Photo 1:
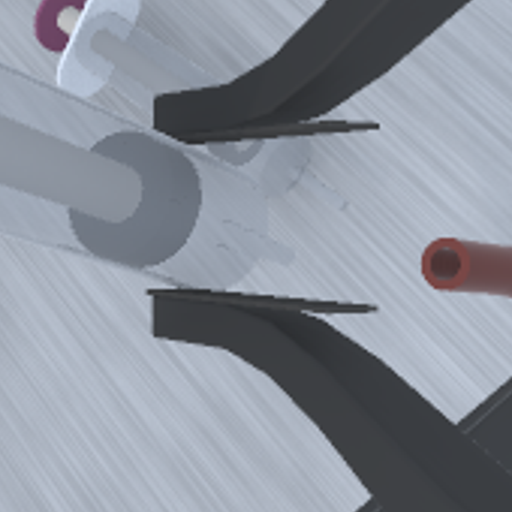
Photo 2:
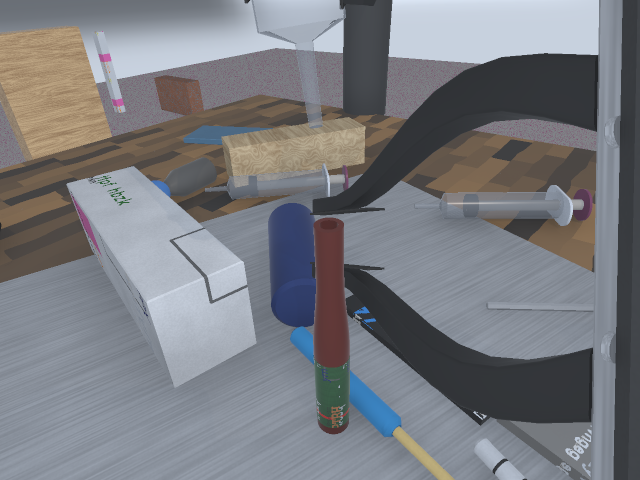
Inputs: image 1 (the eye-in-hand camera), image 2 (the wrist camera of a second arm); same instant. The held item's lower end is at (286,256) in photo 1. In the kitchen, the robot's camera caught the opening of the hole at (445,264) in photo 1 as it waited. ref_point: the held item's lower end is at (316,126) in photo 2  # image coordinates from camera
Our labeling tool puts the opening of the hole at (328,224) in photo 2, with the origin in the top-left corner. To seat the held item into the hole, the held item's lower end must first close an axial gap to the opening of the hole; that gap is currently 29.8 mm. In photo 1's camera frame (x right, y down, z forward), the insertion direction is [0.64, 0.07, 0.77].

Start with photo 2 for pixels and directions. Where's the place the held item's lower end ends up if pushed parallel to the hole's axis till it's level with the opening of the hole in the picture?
(320,243)
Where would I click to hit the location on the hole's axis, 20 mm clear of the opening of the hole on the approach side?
(327,154)
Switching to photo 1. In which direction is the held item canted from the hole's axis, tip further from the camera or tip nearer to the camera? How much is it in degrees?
further, 3°
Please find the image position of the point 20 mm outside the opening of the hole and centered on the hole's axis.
(380,256)
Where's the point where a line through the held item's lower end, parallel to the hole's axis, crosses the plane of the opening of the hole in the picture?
(390,266)
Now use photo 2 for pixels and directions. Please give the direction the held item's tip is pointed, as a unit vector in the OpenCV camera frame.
[0.15, 0.88, 0.45]
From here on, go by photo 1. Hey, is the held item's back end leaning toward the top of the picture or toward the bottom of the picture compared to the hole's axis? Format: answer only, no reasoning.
up
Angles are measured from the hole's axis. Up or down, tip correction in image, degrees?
Up 8°
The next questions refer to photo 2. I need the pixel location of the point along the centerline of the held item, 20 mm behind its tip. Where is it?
(301,22)
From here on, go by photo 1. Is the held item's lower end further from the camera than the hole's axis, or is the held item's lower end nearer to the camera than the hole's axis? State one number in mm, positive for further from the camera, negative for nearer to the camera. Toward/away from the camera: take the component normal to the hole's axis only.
+9.6
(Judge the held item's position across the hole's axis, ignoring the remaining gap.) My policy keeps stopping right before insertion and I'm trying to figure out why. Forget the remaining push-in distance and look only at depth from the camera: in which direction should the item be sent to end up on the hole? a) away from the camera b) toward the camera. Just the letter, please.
b
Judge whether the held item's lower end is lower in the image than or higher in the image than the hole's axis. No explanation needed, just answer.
lower
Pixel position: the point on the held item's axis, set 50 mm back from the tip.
(64,173)
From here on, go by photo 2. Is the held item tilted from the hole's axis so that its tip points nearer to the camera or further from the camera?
nearer
